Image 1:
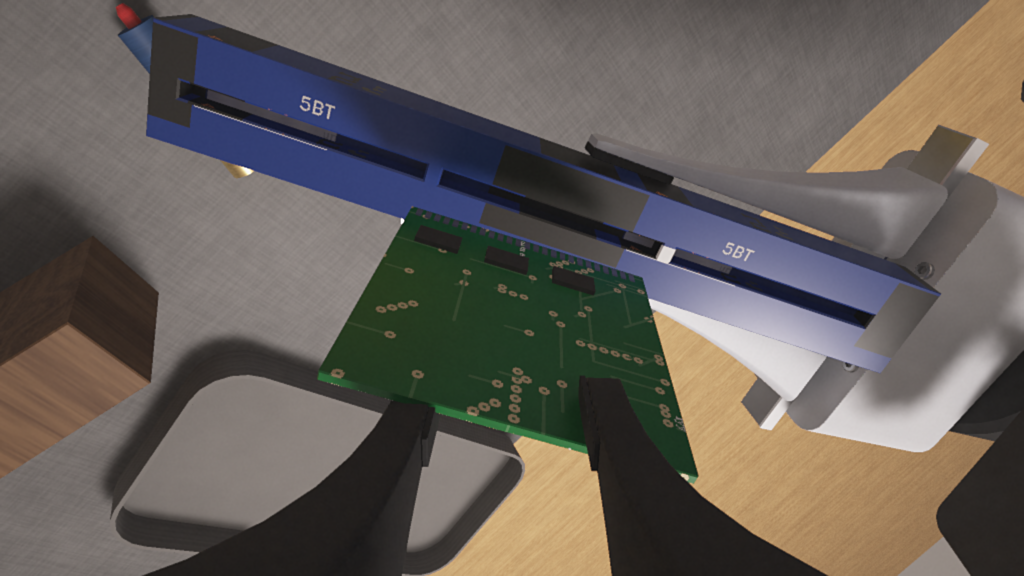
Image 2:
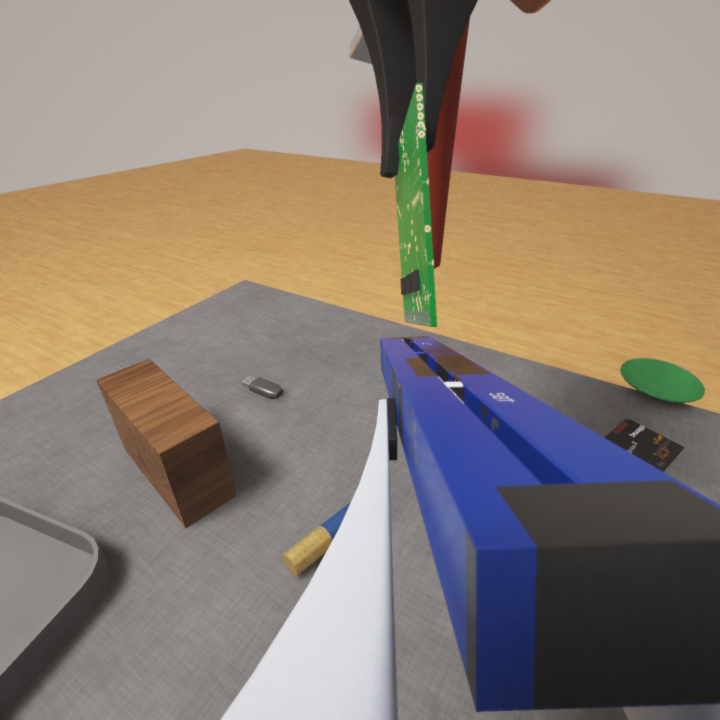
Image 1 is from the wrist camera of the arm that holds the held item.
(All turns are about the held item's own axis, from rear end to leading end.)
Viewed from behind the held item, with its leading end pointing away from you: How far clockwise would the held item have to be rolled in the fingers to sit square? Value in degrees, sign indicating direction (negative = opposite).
-16

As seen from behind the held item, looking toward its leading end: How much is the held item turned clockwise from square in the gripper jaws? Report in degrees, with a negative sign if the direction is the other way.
16

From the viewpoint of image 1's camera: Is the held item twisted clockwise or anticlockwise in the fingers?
Clockwise
